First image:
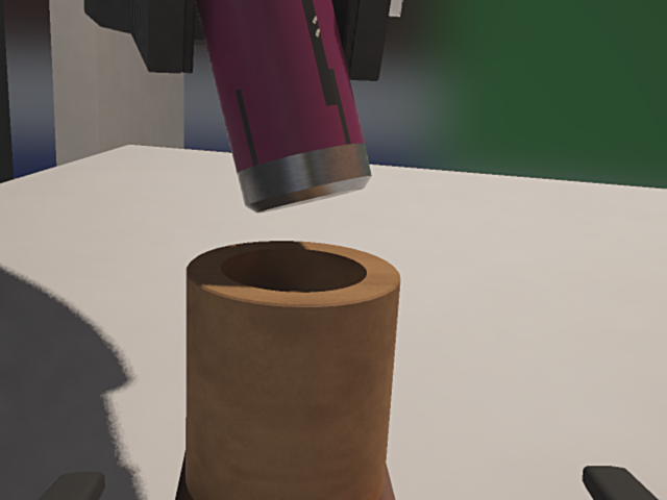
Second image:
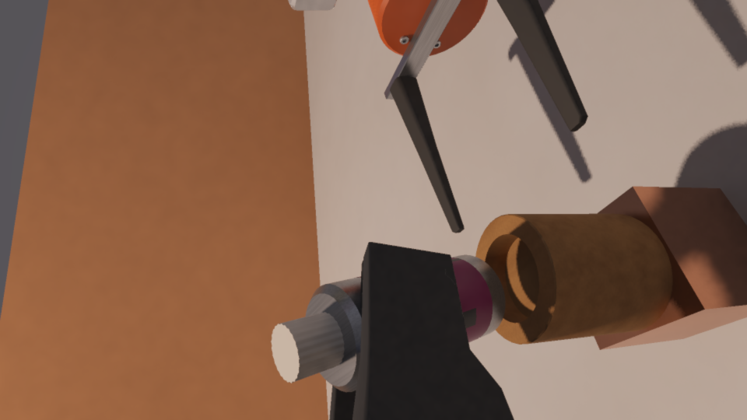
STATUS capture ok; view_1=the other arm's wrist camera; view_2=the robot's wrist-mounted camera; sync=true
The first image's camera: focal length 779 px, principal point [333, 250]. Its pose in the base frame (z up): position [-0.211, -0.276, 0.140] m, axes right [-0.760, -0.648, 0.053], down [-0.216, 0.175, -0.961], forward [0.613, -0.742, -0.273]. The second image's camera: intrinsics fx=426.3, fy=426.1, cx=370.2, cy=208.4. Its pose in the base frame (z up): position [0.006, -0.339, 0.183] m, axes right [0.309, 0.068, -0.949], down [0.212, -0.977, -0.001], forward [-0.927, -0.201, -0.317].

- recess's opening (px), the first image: [294, 268]
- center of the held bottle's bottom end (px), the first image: [310, 200]
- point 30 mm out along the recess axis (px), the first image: [300, 120]
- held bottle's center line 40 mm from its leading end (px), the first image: [265, 7]
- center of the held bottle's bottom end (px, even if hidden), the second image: [473, 293]
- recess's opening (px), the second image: [508, 277]
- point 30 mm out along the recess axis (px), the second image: [428, 282]
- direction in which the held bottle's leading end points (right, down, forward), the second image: [0.77, -0.07, 0.63]
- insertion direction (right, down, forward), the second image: [0.95, 0.00, 0.32]
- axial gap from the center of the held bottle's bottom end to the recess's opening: 13.4 mm
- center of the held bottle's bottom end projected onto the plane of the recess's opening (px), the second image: [508, 291]
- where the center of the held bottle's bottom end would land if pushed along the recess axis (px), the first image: [307, 263]
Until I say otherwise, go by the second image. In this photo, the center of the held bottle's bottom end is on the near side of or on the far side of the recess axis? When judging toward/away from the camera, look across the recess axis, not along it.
far side
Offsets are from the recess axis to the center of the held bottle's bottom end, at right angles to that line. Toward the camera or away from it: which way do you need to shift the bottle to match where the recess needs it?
Toward
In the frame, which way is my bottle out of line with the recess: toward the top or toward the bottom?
bottom
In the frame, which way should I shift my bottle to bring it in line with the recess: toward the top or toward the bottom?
top
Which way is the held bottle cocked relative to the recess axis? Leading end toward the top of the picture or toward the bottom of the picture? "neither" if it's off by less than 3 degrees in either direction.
up
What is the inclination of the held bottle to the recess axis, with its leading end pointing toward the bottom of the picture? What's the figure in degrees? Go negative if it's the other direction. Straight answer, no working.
-8.1
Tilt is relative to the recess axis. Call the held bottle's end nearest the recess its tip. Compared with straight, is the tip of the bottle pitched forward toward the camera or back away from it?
The tip is pitched back away from the camera.
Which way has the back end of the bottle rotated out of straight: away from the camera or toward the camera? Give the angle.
Toward the camera, 19.6°
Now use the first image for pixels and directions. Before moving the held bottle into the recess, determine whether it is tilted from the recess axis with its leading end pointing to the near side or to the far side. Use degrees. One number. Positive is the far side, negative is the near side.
-14.2
